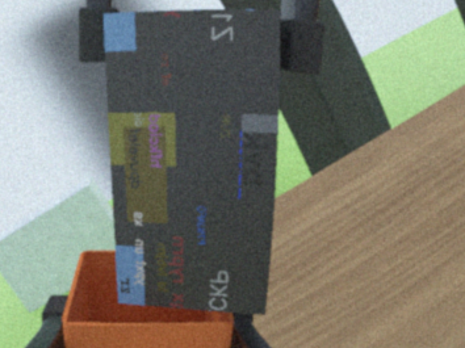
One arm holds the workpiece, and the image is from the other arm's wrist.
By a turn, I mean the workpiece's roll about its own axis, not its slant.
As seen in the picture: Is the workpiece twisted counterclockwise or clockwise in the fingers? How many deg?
13.4° clockwise
